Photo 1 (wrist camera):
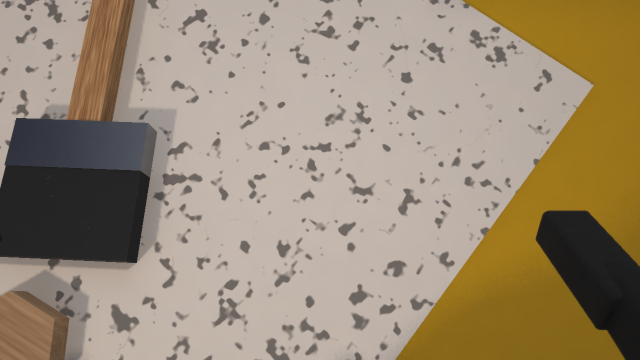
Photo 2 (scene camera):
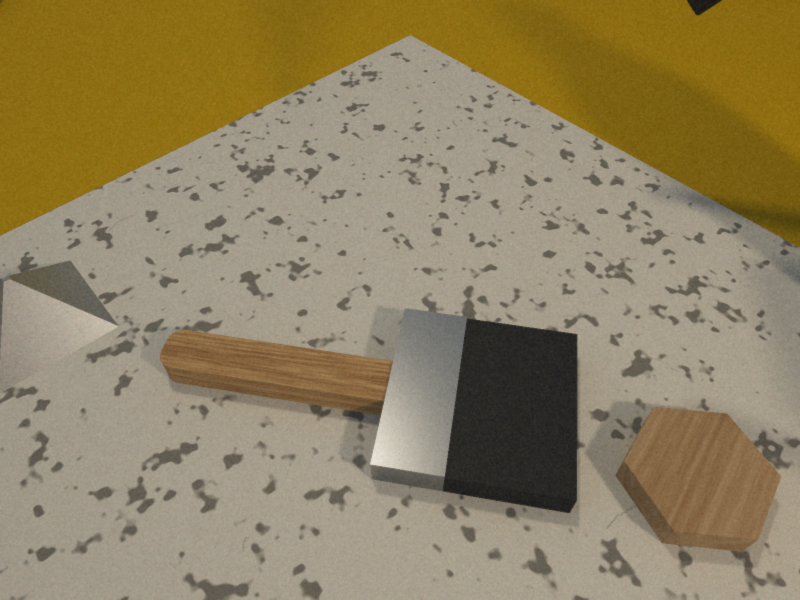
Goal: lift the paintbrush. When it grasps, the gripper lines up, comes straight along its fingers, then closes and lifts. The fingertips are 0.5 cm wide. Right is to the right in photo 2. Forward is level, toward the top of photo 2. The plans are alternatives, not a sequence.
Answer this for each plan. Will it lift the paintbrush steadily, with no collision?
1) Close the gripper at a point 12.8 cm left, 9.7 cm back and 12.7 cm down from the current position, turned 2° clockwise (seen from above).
Yes.
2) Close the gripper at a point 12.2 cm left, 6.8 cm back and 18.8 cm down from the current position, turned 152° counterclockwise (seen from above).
No.
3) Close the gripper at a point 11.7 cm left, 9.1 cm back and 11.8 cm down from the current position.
No.
